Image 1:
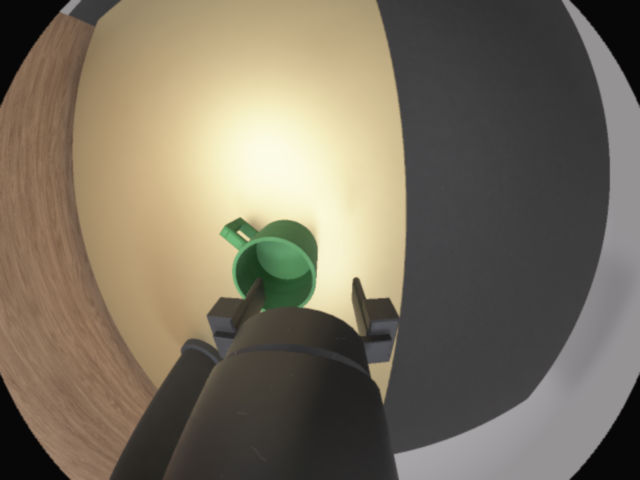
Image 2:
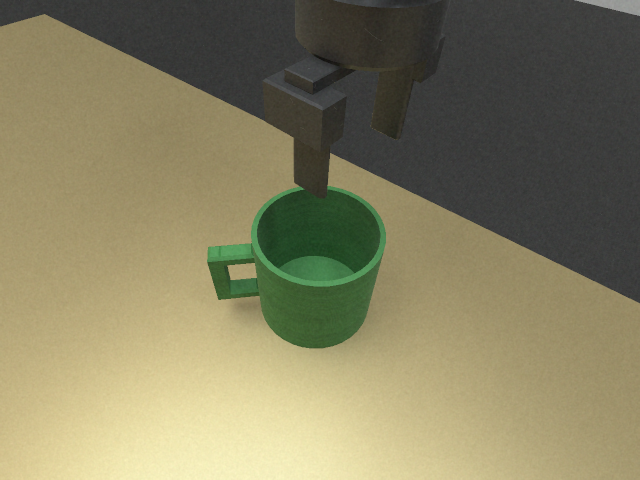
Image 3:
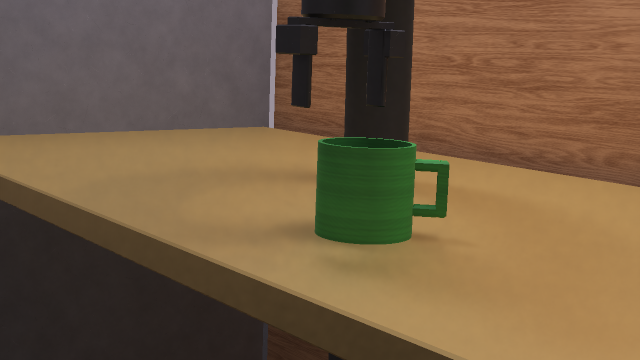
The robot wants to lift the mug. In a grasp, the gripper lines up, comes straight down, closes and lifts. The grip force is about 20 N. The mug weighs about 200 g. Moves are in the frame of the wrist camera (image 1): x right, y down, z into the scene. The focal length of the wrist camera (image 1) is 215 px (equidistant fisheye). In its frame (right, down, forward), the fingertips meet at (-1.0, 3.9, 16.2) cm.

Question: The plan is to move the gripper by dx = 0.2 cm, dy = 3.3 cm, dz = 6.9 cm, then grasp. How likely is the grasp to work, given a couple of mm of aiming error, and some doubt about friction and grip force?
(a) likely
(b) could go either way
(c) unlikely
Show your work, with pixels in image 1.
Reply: Open fingertips: (283, 303) and (344, 303)
Their height above the table: 5.1 cm
Way in: a finger hits the mug at (277, 314).
Answer: c
